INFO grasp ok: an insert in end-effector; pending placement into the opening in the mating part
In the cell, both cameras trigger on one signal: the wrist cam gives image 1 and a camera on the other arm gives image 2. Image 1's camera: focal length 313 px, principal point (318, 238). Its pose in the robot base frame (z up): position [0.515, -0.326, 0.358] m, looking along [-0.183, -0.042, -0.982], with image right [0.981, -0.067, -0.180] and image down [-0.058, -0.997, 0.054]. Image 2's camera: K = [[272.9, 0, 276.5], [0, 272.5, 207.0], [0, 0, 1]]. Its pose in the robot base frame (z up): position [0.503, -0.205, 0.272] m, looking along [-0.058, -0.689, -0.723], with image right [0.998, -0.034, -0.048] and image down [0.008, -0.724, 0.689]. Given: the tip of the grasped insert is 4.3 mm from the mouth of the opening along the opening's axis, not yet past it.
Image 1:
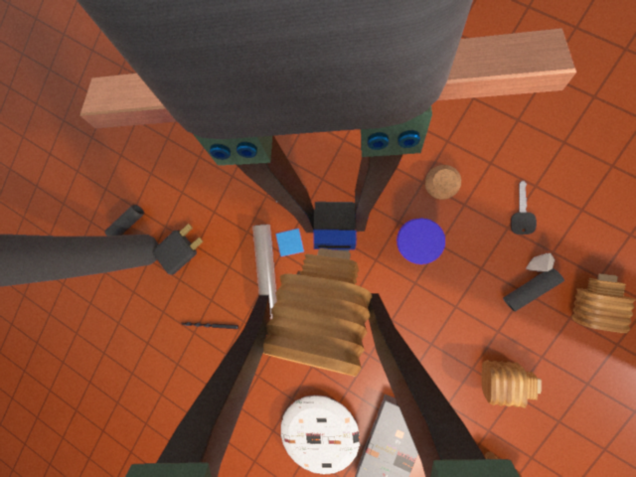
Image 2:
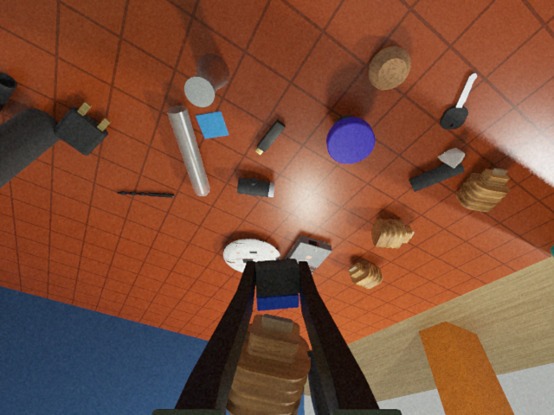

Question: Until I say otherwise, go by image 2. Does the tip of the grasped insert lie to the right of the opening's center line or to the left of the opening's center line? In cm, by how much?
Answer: Right, 0.05 cm
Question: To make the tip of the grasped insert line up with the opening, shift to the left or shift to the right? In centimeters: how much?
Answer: Left, 0.05 cm
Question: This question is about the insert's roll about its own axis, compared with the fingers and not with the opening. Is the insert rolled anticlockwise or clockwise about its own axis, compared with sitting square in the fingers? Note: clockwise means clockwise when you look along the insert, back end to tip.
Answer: Anticlockwise
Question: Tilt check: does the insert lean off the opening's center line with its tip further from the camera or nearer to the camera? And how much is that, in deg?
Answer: Further, 1.5 degrees
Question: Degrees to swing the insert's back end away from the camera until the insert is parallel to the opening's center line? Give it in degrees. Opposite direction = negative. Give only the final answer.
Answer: 1.5
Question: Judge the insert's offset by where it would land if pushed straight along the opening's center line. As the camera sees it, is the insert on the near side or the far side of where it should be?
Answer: the near side
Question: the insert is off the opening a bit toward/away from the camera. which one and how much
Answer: toward, 5.2 mm
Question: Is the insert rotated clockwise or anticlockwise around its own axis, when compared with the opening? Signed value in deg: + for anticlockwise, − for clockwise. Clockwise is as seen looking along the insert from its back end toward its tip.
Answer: 11.8
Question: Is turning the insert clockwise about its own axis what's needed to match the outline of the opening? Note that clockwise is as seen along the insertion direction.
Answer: Yes
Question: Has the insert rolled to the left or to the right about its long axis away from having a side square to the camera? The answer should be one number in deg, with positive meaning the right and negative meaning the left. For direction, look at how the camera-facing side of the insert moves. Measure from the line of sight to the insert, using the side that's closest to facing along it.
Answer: 4.5
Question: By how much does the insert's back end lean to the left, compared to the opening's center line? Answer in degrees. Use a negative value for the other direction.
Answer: 11.6
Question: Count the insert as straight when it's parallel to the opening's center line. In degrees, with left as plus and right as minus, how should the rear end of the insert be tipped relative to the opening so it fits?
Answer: -11.6°
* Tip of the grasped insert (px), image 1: (334, 251)
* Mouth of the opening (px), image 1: (334, 246)
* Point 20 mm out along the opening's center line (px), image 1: (334, 286)
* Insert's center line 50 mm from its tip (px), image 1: (310, 362)
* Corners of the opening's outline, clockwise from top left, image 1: (317, 245), (351, 245), (350, 248), (317, 248)
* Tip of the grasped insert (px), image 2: (278, 318)
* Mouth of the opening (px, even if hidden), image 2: (277, 304)
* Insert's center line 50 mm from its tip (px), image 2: (260, 394)
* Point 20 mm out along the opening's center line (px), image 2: (277, 336)
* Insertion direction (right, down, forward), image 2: [-0.01, -0.95, -0.30]
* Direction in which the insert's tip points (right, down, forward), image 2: [0.19, -0.94, -0.27]
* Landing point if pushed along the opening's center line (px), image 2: (278, 310)
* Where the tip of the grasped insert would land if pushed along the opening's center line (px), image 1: (334, 242)
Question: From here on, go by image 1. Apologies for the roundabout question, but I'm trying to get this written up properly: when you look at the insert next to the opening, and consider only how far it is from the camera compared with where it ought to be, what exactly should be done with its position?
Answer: Move it farther from the camera
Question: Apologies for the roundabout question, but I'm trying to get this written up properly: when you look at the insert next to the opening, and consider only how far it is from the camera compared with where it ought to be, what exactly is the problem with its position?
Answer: It's too close to the camera
